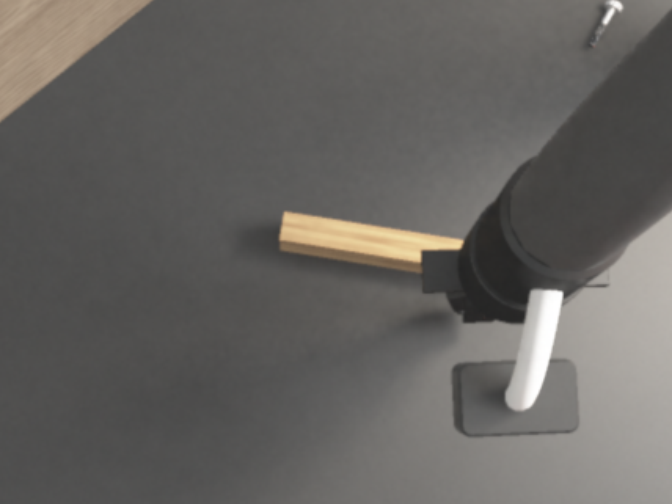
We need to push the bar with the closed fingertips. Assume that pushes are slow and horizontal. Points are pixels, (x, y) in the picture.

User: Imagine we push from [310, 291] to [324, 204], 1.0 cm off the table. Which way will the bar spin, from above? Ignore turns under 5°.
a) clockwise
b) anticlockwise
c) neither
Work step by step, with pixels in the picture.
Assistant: In the picture, it goes mostly up.
The center of mass is at [382, 247].
The push's line passes left of the center of mass.
Pushing up, left of the center of mass, turns it clockwise.
Answer: a
